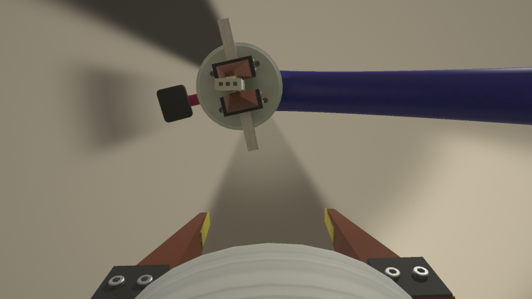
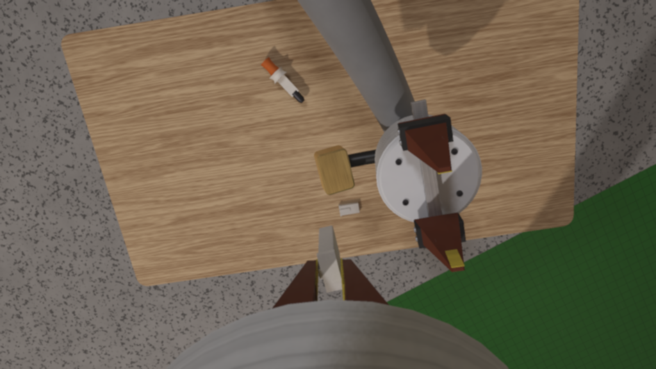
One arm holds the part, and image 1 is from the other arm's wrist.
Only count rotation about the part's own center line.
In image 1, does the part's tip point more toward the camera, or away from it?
toward
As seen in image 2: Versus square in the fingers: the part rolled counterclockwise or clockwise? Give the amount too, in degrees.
counterclockwise, 12°
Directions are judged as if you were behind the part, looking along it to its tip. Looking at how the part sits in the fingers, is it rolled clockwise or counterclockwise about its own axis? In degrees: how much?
counterclockwise, 12°
